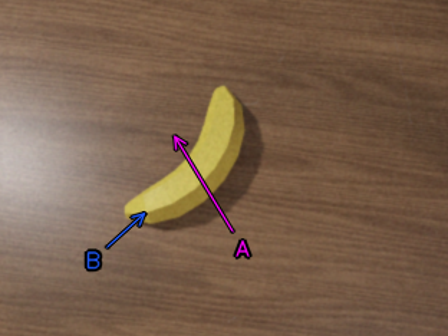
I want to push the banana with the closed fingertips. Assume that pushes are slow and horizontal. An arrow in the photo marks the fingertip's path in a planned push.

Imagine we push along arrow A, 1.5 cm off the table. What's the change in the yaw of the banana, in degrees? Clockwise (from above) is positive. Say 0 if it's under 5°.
40
